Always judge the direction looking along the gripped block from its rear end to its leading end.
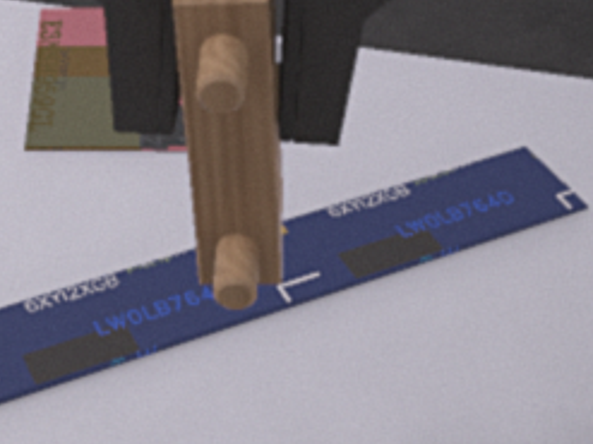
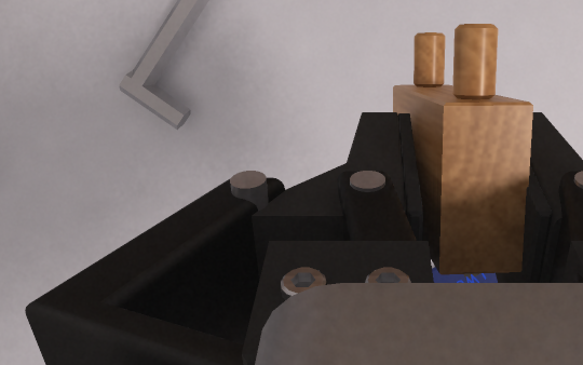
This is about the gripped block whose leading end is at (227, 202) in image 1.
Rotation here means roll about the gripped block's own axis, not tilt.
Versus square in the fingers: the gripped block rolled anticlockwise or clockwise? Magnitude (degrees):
clockwise, 5.8 degrees
